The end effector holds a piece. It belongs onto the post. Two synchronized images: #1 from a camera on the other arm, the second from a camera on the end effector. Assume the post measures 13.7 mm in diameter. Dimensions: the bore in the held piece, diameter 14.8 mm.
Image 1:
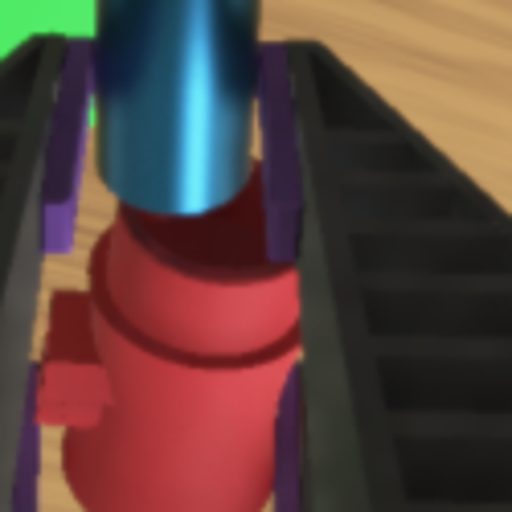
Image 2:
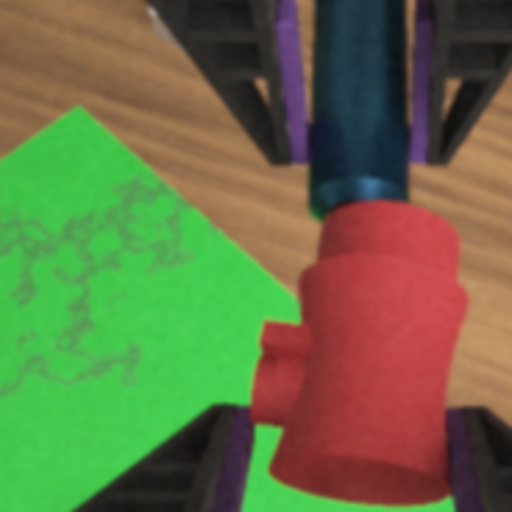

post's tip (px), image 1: [172, 178]
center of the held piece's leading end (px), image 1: [219, 210]
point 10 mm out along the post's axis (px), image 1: [170, 262]
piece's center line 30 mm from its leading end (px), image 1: [172, 437]
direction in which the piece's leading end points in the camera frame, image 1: [0.16, -0.85, -0.51]
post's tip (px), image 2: [358, 219]
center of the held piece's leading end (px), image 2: [390, 237]
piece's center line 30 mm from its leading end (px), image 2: [362, 460]
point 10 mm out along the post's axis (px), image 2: [357, 288]
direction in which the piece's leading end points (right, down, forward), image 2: [0.12, -0.92, 0.36]
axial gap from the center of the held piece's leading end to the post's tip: 3.0 mm
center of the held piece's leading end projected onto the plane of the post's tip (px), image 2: [390, 217]
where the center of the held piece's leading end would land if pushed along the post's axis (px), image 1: [221, 183]
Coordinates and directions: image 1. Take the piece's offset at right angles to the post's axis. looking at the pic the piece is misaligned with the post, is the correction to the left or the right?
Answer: to the left
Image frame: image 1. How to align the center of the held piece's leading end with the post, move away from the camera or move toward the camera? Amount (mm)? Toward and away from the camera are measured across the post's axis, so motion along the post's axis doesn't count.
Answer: away, 0.5 mm
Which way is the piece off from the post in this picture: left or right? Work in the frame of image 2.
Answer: right
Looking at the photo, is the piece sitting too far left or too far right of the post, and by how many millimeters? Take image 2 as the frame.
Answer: Too far right, 4.2 mm
